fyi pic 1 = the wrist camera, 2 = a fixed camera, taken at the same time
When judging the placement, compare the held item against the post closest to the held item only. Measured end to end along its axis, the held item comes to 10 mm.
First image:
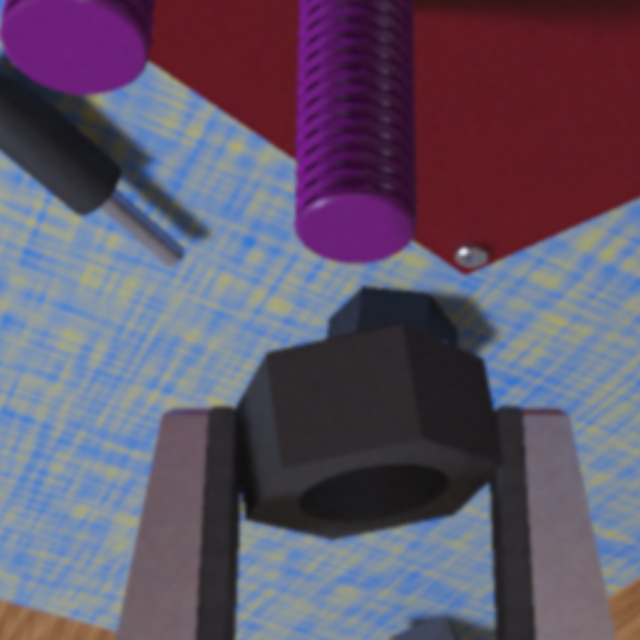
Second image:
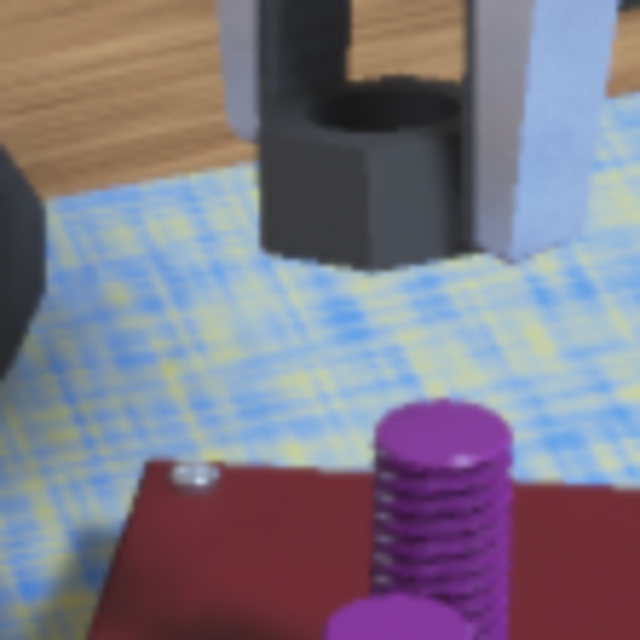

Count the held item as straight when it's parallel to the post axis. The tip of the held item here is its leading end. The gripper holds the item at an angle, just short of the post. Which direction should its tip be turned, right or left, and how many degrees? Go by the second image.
Left, 4 degrees
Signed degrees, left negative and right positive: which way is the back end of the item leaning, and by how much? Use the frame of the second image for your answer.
-4°
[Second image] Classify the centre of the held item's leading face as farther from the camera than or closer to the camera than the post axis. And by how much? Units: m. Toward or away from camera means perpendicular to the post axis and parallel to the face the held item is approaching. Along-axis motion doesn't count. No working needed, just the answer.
0.0044 m closer
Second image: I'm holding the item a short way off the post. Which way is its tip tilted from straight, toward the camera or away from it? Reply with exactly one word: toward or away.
toward
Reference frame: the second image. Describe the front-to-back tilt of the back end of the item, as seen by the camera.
Leaning away from the camera
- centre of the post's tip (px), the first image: (355, 232)
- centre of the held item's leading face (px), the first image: (356, 383)
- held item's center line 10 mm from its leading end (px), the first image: (373, 491)
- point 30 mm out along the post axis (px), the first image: (354, 523)
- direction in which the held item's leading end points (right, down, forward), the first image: [-0.15, -0.92, 0.36]
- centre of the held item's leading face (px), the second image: (388, 232)
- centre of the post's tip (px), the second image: (443, 429)
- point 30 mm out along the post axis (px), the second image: (451, 94)
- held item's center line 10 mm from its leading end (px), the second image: (383, 112)
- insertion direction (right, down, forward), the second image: [-0.03, 0.96, 0.27]
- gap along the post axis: 0.0198 m
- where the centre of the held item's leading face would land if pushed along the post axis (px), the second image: (383, 453)
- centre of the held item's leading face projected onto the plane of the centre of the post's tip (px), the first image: (356, 191)
